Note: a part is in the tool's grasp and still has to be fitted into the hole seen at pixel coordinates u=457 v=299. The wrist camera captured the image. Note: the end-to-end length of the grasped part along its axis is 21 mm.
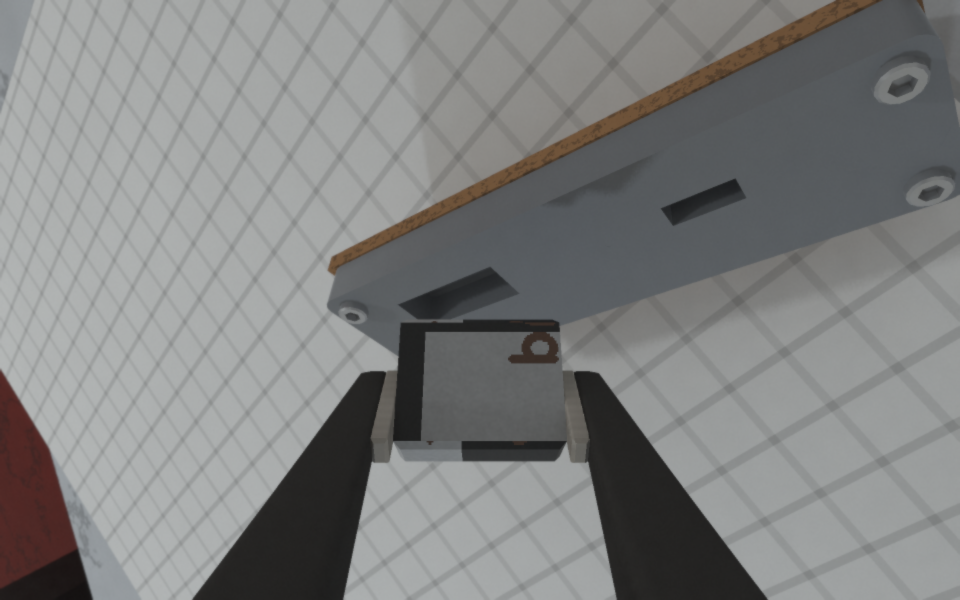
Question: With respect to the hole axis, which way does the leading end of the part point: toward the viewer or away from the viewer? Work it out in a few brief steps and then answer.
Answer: If it were straight, the part would be seen about 57° from end-on
It's seen about 65° from end-on
Its tail end leans 65 - 57 = 8° away from the viewer, so its leading end points toward the viewer
Final answer: toward
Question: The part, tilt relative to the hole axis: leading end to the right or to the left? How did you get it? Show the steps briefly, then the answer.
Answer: Leading end at (480, 329)
20 mm back along its center line: (480, 451)
If it were straight, that would be at (467, 444)
The difference has a component of 13.5 px to the right
At about 6.82 px/mm, that's 13.5 / 6.82 = 2.0 mm
Its tail end leans asin(2.0 / 20) = 6° that way, so its leading end points to the left
Final answer: left
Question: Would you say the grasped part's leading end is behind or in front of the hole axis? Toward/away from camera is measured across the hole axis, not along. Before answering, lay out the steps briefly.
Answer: Leading end at (480, 329), hole at (457, 299)
Gap along the axis ≈ 23.9 mm
Pushed straight in, it lands at (491, 222)
Its miss has a component of 80.2 px toward the viewer
Scale that way ≈ 3.12 px/mm
Offset = 80.2 / 3.12 = 25.7 mm
Final answer: in front
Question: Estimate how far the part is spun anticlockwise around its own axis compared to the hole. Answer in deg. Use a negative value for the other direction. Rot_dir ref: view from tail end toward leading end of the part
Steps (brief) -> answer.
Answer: Across its leading end, its midline runs from (410, 329) to (549, 329)
Matched to the hole, that would run from (427, 346) to (538, 310)
So it's rolled about 38° clockwise
Final answer: -38
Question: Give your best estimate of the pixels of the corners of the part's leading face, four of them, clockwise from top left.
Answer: (407, 319), (552, 319), (547, 338), (412, 338)
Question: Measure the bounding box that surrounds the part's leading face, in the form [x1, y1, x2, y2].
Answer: [407, 319, 552, 338]
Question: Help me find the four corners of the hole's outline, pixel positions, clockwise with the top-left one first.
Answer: (397, 304), (490, 266), (519, 293), (428, 327)
